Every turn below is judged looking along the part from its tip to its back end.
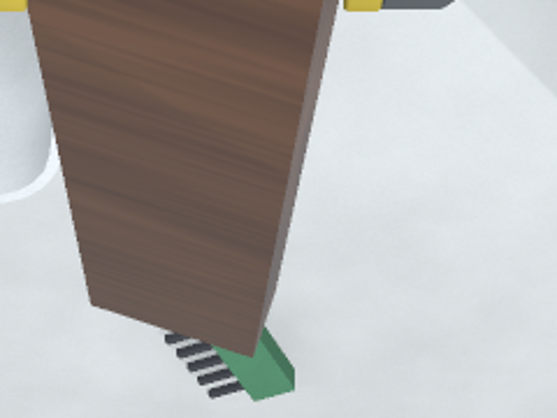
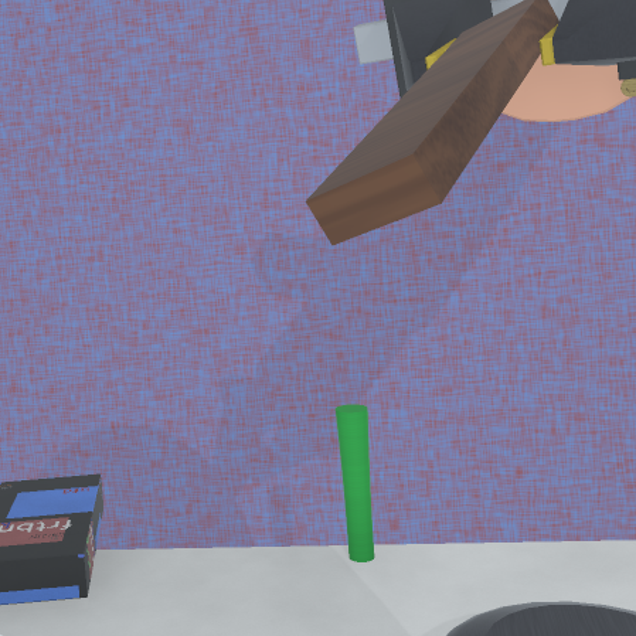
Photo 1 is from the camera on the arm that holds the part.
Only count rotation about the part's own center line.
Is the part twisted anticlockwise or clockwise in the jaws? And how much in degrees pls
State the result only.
anticlockwise, 18.5°
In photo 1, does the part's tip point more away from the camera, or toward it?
away
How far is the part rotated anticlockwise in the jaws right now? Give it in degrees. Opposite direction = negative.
18.5
